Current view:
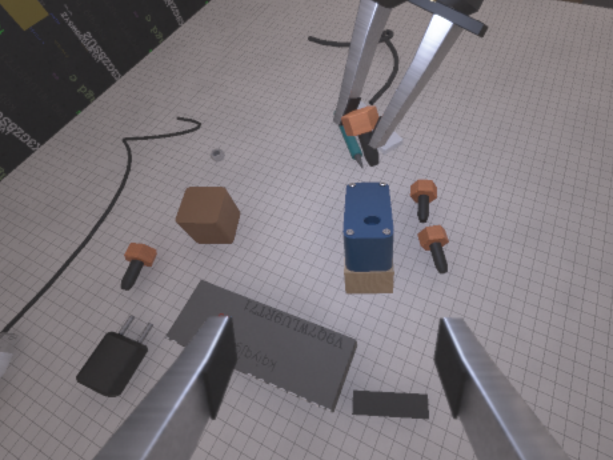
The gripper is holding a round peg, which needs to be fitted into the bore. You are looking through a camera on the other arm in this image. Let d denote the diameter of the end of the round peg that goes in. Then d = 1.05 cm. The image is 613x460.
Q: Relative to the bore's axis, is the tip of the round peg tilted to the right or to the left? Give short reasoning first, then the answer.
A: Tip at x=374, y=164
30 mm back along its center line: x=362, y=124
If it were straight, that would be at x=374, y=125
The difference has a component of 12.6 px to the left
At about 1.46 px/mm, that's 12.6 / 1.46 = 8.6 mm
Its rear end leans asin(8.6 / 30) = 17° that way, so its tip points to the right
Answer: right

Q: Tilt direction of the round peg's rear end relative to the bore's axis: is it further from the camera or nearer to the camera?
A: further

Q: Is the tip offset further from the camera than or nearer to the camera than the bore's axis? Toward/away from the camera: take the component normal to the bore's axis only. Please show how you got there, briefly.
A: Tip at x=374, y=164, bore at x=371, y=219
Gap along the axis ≈ 40.0 mm
Pushed straight in, it lands at x=374, y=208
Its miss has a component of 10.8 px further from the camera
Scale that way ≈ 0.76 px/mm
Offset = 10.8 / 0.76 = 14.2 mm
Answer: further

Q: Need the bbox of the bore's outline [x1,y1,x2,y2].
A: [364, 214, 379, 224]

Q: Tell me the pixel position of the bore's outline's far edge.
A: x=371, y=214

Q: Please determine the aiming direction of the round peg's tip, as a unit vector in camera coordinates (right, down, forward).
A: [0.32, 0.85, 0.41]

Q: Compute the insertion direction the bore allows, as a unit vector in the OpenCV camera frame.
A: [0.05, 0.78, 0.63]
